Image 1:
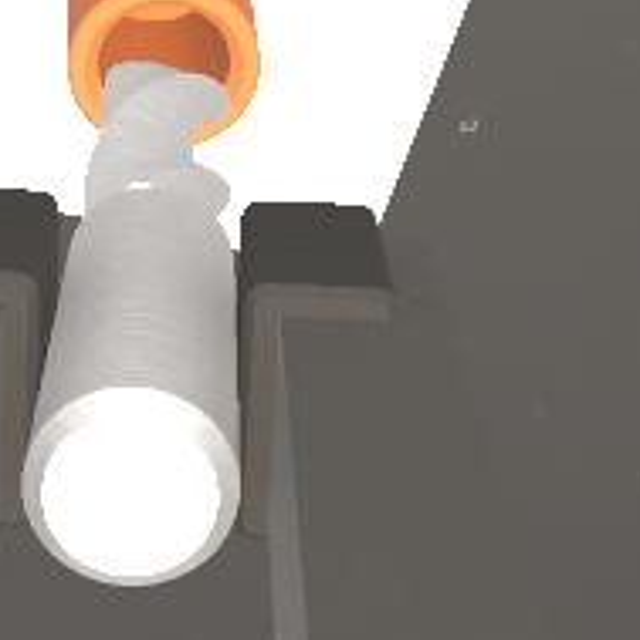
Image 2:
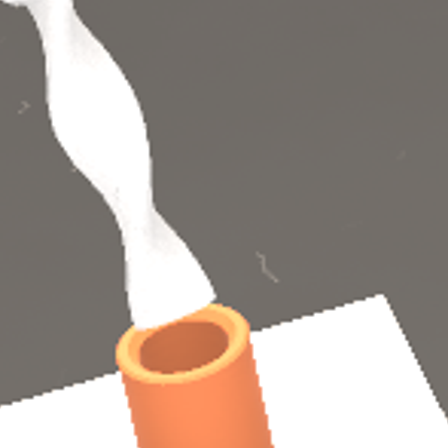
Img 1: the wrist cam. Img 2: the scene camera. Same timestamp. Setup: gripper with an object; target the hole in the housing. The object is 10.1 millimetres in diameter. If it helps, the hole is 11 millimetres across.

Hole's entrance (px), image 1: [164, 70]
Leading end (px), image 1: [166, 94]
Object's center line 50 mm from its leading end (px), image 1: [147, 302]
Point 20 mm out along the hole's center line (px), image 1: [174, 200]
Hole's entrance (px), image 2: [182, 340]
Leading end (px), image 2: [175, 312]
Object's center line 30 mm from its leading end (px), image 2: [82, 84]
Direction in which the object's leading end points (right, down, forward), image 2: [0.33, 0.90, 0.29]
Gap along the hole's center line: 4.0 mm
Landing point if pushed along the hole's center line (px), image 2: [182, 340]
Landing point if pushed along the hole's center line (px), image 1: [164, 70]
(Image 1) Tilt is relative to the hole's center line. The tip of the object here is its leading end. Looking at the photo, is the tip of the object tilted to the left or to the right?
To the right.
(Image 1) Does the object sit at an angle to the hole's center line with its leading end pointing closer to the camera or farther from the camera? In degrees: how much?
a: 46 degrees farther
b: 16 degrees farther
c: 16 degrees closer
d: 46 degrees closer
b
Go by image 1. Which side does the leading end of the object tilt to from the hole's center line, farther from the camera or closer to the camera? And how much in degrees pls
Farther, 16 degrees
